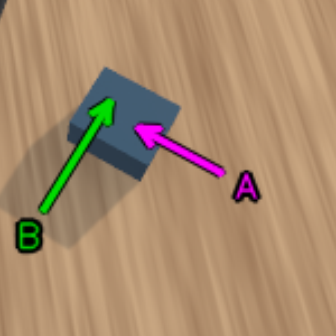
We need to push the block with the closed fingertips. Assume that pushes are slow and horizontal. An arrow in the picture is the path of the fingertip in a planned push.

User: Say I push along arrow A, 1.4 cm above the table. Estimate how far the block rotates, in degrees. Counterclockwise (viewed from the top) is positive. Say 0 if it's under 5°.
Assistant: 0
